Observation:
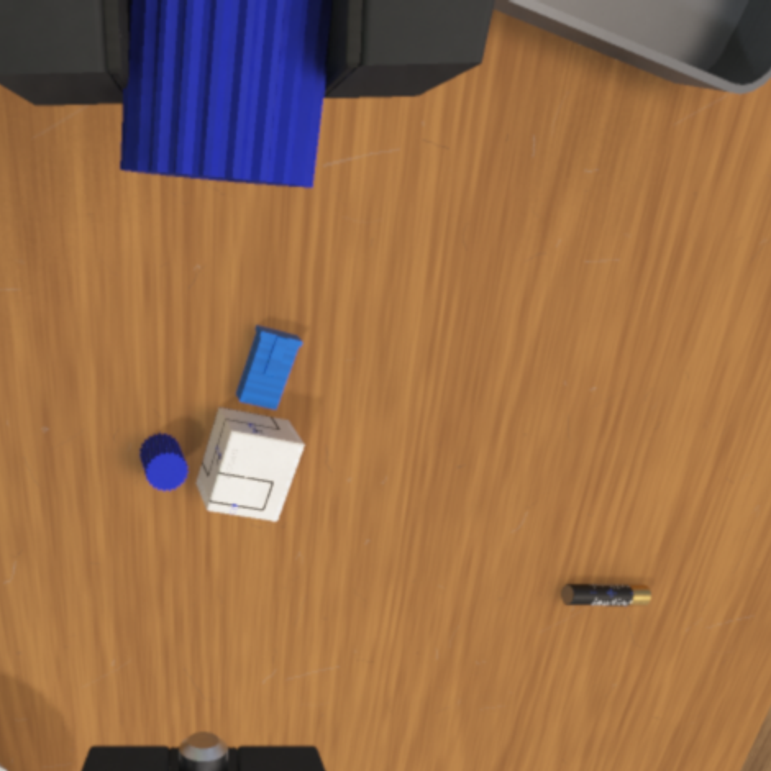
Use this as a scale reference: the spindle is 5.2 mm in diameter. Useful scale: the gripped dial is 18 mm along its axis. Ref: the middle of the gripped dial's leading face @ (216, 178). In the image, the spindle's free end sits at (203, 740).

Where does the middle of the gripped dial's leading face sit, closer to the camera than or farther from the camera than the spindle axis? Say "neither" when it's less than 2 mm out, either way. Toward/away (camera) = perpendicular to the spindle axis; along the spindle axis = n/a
farther
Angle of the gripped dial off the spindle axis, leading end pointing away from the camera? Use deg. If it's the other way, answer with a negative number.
0
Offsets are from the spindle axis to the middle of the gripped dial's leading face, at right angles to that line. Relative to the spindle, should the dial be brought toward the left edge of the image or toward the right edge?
It should be brought toward the left edge.
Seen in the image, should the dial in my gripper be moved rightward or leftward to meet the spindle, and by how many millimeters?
Leftward, 1.1 mm
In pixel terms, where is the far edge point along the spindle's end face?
(203, 731)
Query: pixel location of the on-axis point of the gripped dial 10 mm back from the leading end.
(227, 45)
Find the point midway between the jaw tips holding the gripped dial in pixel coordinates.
(229, 87)
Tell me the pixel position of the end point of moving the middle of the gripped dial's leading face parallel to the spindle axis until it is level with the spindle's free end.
(213, 724)
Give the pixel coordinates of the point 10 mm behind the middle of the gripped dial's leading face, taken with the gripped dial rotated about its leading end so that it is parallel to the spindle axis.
(217, 44)
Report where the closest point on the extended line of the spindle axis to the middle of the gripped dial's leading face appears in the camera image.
(203, 178)
